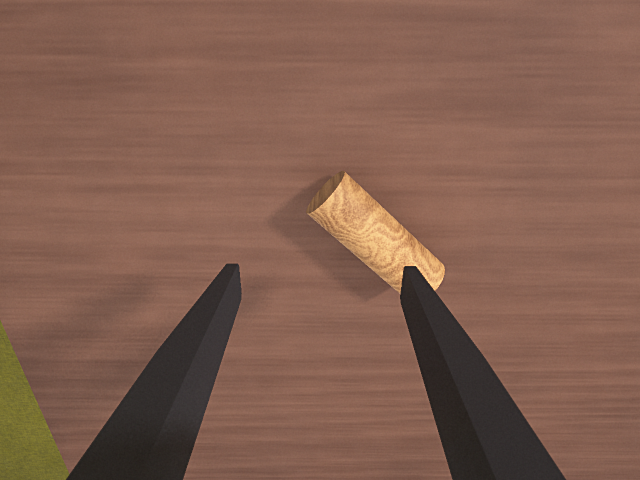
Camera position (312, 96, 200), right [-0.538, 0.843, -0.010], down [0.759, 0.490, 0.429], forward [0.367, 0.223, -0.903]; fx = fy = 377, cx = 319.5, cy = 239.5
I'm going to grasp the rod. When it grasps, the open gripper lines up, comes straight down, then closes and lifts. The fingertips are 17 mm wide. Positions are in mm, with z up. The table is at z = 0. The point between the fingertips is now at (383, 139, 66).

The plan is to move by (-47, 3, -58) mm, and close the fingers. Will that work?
No

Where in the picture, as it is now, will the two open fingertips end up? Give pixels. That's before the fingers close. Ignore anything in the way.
(310, 156) and (441, 157)

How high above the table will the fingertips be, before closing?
7 mm

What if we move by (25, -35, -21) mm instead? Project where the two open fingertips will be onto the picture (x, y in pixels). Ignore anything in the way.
(159, 260) and (301, 262)

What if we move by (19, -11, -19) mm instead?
(209, 277) and (351, 279)

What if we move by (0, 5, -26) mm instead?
(260, 256) and (400, 258)

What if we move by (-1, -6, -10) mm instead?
(235, 259) and (389, 262)

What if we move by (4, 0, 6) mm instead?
(232, 295) and (398, 297)

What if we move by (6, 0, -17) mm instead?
(242, 269) and (387, 271)
